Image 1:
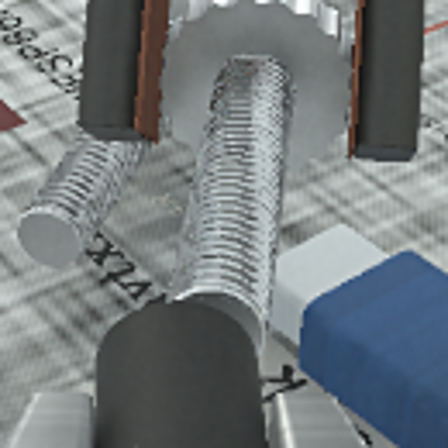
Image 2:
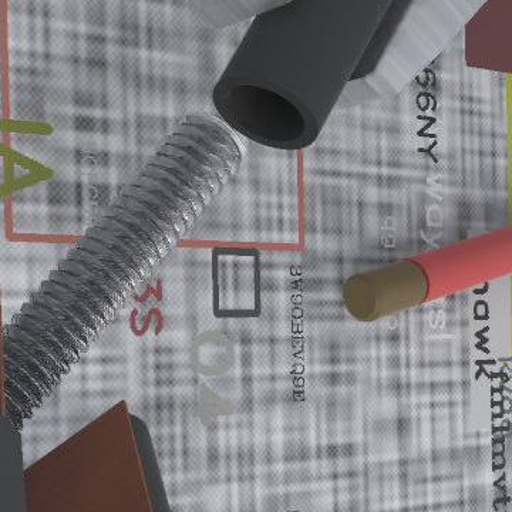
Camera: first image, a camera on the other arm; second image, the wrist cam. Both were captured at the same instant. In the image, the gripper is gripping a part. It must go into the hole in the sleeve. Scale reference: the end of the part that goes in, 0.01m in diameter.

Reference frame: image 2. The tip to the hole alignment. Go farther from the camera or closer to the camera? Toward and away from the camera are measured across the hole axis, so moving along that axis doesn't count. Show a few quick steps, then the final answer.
Image 2: tip at (215, 138), hole at (264, 114)
Image 1: tip at (213, 332), hole at (176, 367)
Let g be the gap along the axis, d the offset away from image 2's camera, and s the offset to the right in image 2
s ≈ -3.8 mm
In image 2 it looks 5.2 mm out along the axis: 0.86 g + 0.51 d + 0.01 s = 5.2
In image 1 it looks 2.9 mm out along the axis: 0.62 g - 0.66 d + 0.43 s = 2.9
Solving: g = 6.5 mm, d = -0.7 mm
So: Farther
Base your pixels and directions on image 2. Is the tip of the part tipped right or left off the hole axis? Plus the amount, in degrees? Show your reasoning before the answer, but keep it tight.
Tip at (215, 138)
30 mm back along its center line: (67, 312)
If it were straight, that would be at (102, 336)
The difference has a component of 41.5 px left
At about 8.28 px/mm, that's 41.5 / 8.28 = 5.0 mm
Its rear end leans asin(5.0 / 30) = 10° that way, so its tip points right
So: 10 deg right
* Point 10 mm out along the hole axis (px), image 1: (172, 299)
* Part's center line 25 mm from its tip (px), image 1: (235, 202)
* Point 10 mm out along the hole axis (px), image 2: (228, 177)
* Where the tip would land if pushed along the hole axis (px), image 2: (239, 97)
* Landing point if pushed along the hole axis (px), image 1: (217, 378)
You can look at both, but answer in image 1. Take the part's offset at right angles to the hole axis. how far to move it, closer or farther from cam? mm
closer, 1.5 mm
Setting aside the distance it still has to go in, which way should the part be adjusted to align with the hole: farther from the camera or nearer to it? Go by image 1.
Nearer
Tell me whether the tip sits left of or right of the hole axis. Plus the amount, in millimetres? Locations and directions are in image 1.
3.6 mm right
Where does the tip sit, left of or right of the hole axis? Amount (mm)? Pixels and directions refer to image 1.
3.6 mm right
